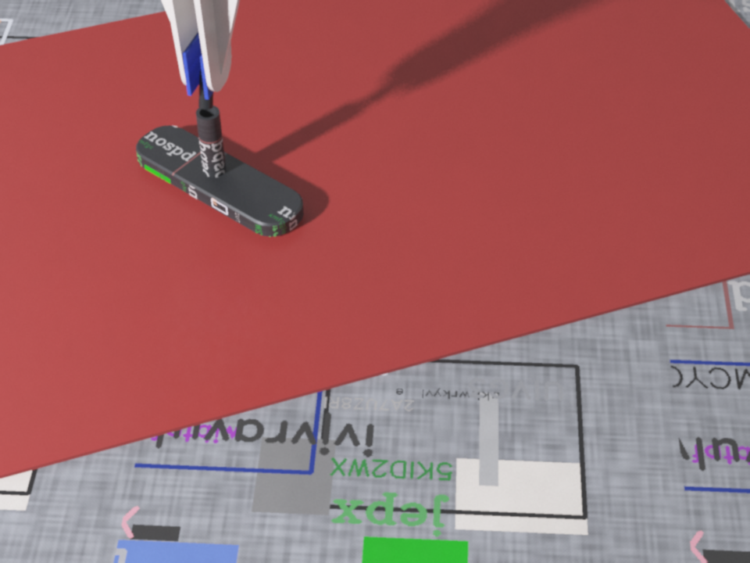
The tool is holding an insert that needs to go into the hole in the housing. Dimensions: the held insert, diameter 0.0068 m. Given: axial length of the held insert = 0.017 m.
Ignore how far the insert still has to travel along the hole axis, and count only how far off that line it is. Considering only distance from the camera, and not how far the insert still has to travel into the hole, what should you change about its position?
Move it farther from the camera
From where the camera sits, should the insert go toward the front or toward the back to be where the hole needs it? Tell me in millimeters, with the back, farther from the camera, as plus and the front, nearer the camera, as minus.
+1.2 mm
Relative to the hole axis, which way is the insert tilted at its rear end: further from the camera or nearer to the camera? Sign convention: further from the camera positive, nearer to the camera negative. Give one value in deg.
18
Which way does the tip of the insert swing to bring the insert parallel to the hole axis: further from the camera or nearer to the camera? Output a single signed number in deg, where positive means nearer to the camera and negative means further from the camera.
-18
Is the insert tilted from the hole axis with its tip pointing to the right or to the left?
left
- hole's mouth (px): (207, 112)
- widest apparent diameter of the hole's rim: 17 px
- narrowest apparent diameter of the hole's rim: 11 px
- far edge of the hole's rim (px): (207, 107)
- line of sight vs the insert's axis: 70°
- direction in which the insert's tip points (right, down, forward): [-0.09, 0.89, 0.45]
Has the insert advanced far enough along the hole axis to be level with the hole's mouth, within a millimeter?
no
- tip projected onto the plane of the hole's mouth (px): (206, 114)
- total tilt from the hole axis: 20°
